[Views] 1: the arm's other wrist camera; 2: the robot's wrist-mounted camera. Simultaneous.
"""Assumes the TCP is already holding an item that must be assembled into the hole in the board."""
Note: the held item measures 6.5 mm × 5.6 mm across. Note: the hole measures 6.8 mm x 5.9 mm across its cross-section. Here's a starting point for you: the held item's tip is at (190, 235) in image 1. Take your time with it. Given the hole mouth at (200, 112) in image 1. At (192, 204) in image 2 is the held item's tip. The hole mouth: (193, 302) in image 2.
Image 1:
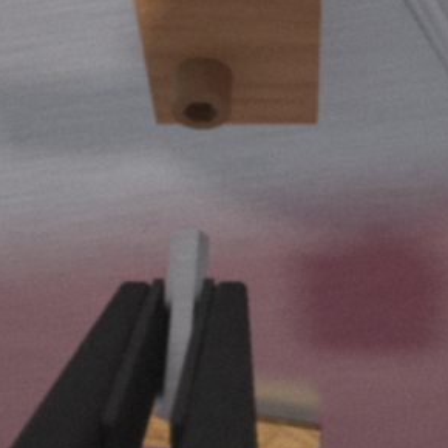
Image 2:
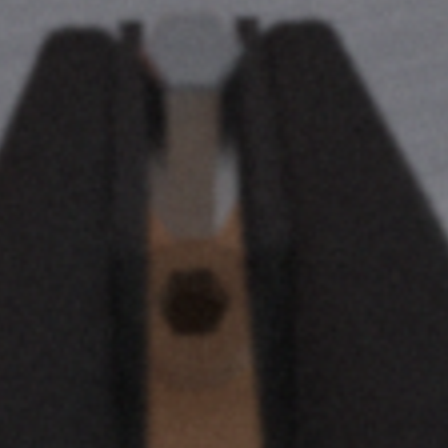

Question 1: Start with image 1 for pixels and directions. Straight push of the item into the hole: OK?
Yes. It's lined up and straight, so push it straight in.
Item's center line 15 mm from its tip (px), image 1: (183, 317)
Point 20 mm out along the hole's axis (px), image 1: (193, 202)
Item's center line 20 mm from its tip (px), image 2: (191, 109)
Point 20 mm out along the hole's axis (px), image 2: (192, 230)
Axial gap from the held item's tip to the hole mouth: 0.0266 m
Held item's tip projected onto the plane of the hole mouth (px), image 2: (193, 302)
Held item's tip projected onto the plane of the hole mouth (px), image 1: (200, 112)
